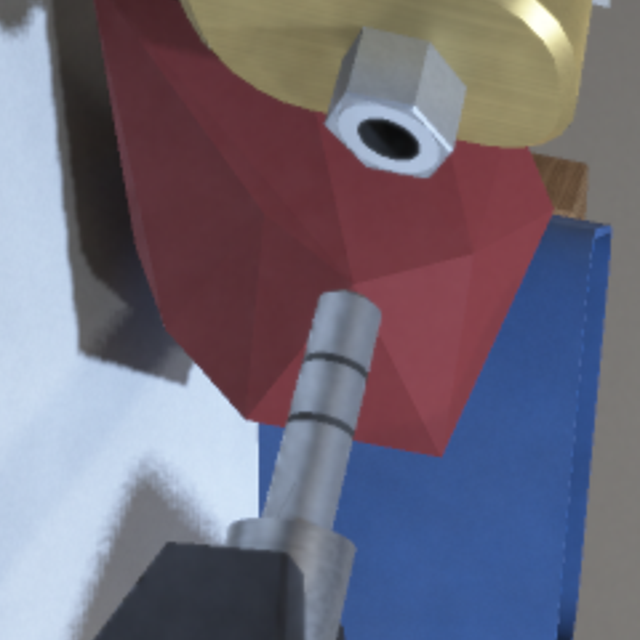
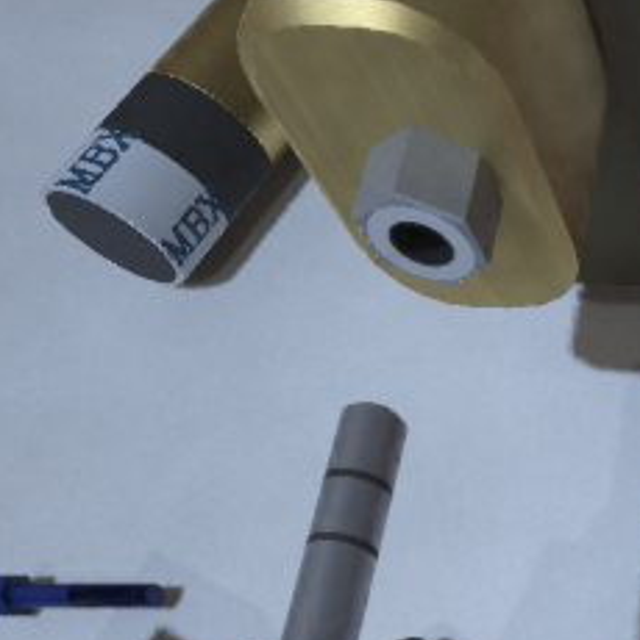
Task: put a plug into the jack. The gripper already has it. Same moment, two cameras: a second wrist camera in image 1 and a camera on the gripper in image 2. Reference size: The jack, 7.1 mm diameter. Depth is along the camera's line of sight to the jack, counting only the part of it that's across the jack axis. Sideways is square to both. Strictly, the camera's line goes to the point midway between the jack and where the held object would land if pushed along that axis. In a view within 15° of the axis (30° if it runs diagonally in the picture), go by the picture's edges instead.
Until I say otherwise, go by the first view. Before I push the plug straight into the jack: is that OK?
Yes. It's lined up and straight, so slide it straight in.
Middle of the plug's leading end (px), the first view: (352, 301)
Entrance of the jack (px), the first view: (389, 139)
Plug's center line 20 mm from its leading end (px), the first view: (314, 455)
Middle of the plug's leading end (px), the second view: (376, 414)
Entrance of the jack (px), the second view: (421, 244)
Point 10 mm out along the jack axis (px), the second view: (405, 311)
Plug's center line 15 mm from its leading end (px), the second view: (346, 534)
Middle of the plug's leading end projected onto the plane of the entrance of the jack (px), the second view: (419, 242)
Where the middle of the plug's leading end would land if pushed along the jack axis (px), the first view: (391, 139)
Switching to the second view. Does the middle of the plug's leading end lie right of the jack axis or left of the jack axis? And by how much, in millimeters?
0.3 mm left
